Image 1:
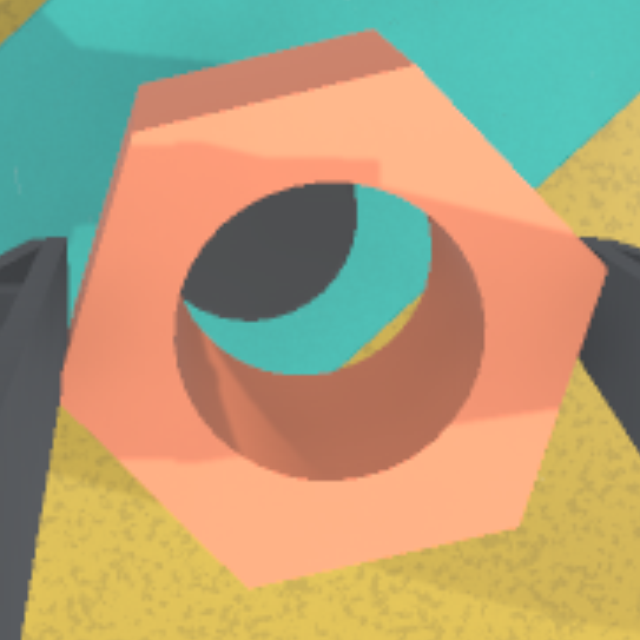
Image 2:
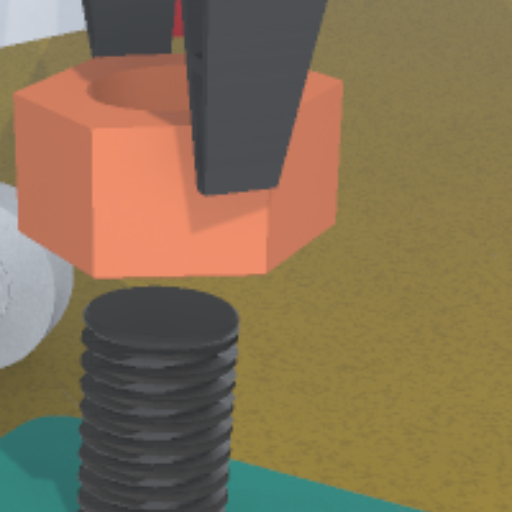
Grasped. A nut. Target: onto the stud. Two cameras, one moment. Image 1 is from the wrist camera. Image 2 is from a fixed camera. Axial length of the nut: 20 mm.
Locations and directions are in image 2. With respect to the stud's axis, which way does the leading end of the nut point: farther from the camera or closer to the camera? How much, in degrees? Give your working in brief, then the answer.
Leading end at [174, 229]
20 mm back along its center line: [175, 89]
If it were straight, that would be at [182, 88]
The difference has a component of 1.1 px closer to the camera
At about 1.64 px/mm, that's 1.1 / 1.64 = 0.7 mm
Its back end leans asin(0.7 / 20) = 2° that way, so its leading end points farther from the camera
Final answer: 2° farther
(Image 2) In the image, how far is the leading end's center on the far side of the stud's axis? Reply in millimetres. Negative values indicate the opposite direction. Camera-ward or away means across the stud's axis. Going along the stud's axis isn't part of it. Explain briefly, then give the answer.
Image 2: leading end at [174, 229], stud at [160, 310]
Image 1: leading end at [302, 251], stud at [248, 216]
Let g be the gap along the axis, d the offset away from image 2's camera, and s the offset to the right in image 2
s ≈ 1.4 mm
In image 2 it looks 11.6 mm out along the axis: 0.94 g + 0.35 d = 11.6
In image 1 it looks 4.3 mm across the axis (right is positive): -0.87 d + 0.49 s = 4.3
Solving: g = 13.9 mm, d = -4.2 mm
Final answer: -4.2
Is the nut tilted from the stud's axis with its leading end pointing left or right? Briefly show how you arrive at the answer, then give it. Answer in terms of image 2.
Leading end at [174, 229]
20 mm back along its center line: [175, 89]
If it were straight, that would be at [182, 88]
The difference has a component of 6.1 px left
At about 7.42 px/mm, that's 6.1 / 7.42 = 0.8 mm
Its back end leans asin(0.8 / 20) = 2° that way, so its leading end points right
Final answer: Right
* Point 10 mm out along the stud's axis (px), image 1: [253, 240]
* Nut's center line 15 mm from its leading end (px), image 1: [321, 308]
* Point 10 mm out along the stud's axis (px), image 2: [164, 246]
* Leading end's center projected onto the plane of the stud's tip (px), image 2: [170, 321]
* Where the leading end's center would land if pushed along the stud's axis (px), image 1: [290, 216]
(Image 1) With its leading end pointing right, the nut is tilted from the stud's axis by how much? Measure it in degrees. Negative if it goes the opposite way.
-1
